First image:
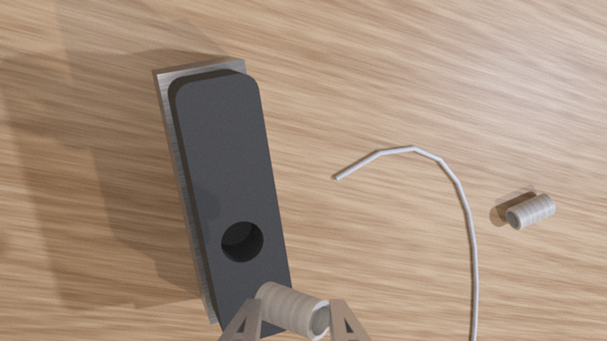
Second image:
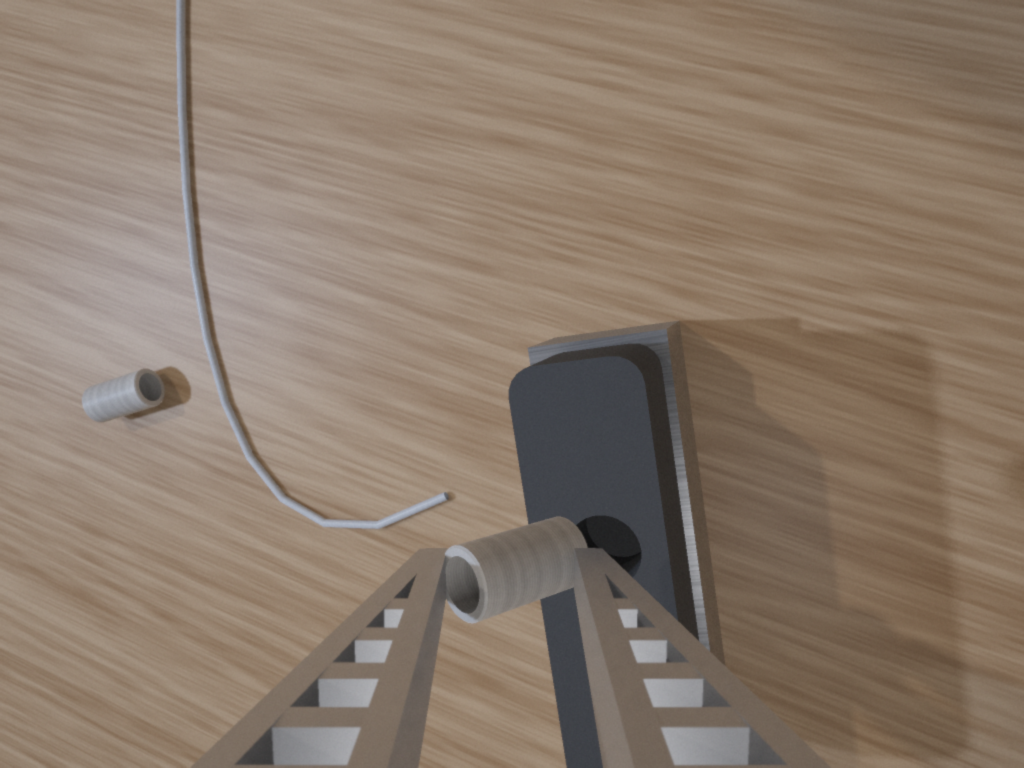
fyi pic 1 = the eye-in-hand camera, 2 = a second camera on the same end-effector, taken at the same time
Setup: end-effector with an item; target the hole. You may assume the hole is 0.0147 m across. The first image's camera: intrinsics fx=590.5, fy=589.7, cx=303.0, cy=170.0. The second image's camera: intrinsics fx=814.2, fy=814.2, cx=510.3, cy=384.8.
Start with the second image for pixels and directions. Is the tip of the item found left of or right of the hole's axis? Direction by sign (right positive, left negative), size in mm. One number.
-1.3
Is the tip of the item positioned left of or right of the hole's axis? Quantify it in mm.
left, 1.3 mm
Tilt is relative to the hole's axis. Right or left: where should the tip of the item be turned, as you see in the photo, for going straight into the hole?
left
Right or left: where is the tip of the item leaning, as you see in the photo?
right
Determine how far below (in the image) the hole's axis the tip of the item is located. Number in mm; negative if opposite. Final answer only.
-9.4
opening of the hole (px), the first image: [242, 242]
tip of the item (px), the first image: [266, 300]
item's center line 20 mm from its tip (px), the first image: [319, 320]
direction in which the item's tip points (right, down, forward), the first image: [-0.78, -0.15, 0.61]
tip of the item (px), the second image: [564, 551]
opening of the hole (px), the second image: [603, 551]
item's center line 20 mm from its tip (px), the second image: [465, 583]
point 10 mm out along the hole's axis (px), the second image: [592, 570]
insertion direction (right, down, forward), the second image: [0.31, -0.15, 0.94]
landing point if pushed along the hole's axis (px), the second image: [597, 504]
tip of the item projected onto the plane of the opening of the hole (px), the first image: [246, 267]
